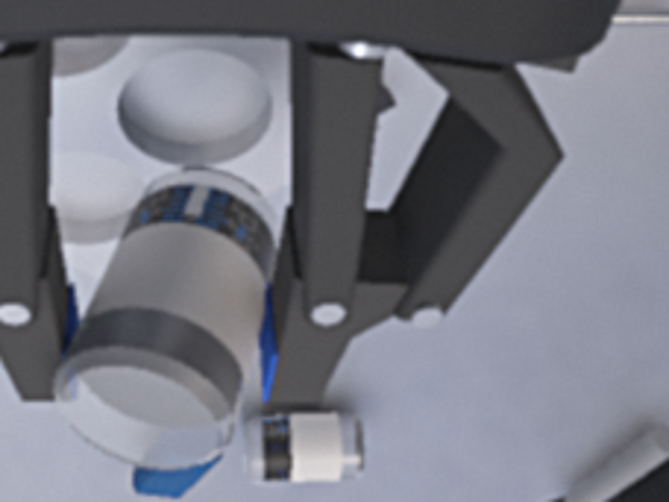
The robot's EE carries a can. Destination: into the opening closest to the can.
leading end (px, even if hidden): (209, 222)
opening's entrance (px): (195, 112)
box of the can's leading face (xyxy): [148, 170, 272, 270]
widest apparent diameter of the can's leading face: 126 px
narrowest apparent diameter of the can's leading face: 96 px
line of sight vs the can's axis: 39°
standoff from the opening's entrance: 0.034 m
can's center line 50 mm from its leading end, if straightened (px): (218, 449)
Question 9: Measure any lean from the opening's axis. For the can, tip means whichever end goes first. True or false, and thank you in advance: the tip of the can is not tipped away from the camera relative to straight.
False
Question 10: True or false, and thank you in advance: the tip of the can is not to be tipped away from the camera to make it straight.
True
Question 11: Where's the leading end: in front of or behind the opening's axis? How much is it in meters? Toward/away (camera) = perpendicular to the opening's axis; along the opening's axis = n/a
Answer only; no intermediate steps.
behind, 0.001 m
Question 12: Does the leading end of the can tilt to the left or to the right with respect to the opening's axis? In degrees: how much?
right, 14°
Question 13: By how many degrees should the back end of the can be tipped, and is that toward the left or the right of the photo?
14°, toward the right.
